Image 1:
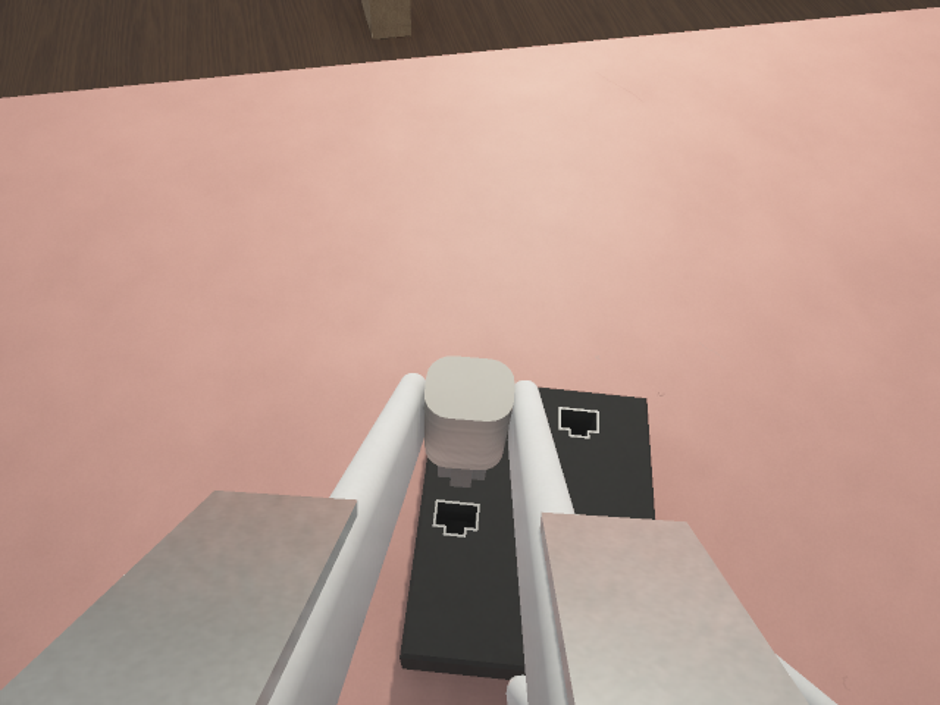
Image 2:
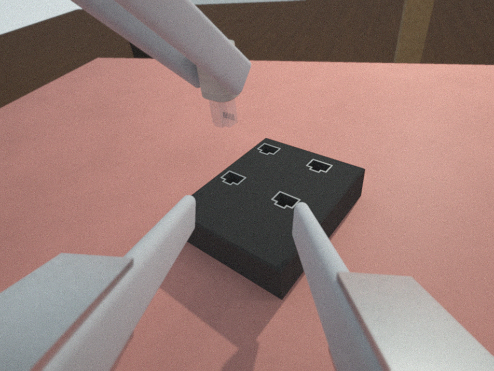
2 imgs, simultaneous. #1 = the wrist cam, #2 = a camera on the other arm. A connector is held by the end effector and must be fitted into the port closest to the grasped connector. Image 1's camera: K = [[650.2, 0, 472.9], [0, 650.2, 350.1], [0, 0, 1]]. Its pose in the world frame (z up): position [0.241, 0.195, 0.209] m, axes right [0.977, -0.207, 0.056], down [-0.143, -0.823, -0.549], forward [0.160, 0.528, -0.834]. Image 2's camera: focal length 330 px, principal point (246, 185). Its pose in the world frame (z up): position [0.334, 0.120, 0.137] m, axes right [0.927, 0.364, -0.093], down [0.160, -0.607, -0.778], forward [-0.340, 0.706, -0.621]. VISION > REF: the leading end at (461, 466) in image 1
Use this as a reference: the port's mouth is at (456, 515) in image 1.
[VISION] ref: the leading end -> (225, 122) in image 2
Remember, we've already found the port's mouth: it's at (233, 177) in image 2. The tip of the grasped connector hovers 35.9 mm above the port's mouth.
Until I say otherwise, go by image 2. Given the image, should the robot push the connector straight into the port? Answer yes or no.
Yes. It's lined up and straight, so slide it straight in.
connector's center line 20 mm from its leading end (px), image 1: (465, 430)
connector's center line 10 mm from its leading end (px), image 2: (222, 104)
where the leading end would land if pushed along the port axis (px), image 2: (233, 177)
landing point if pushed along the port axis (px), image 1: (456, 515)
